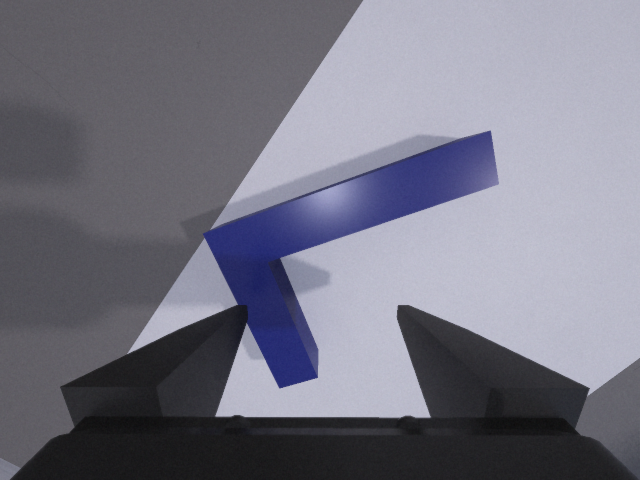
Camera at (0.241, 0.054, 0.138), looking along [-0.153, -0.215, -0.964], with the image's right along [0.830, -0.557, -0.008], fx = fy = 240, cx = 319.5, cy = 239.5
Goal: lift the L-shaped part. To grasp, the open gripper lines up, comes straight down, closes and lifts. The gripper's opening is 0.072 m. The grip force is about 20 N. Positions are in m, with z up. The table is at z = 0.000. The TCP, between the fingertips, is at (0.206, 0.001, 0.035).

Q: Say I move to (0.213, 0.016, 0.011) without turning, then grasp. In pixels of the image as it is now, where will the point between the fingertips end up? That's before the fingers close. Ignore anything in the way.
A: (318, 261)

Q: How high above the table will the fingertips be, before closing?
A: 0.011 m

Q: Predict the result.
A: A finger hits the L-shaped part on the way in.
